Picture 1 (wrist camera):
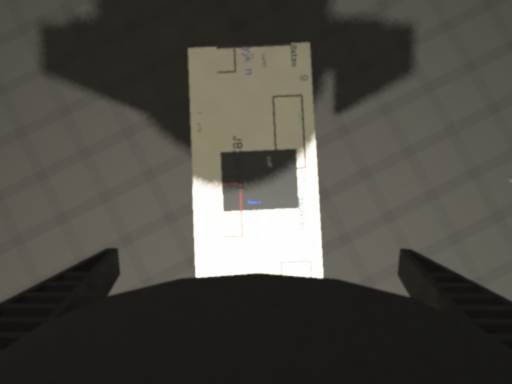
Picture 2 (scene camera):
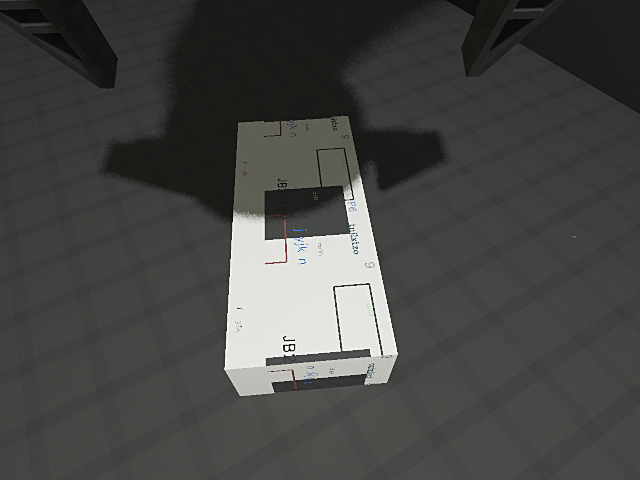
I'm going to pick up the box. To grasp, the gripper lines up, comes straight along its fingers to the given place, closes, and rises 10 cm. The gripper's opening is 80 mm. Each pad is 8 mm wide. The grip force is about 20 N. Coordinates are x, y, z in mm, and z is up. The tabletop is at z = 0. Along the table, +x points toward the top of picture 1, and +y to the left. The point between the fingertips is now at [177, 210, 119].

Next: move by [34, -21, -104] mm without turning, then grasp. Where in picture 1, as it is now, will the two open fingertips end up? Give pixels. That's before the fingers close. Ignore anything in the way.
[223, 179] and [376, 179]

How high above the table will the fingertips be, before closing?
14 mm

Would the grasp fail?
Yes.

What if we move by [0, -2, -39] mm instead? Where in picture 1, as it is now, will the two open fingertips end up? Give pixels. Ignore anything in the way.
[157, 252] and [371, 252]

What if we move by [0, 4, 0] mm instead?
[106, 261] and [385, 261]
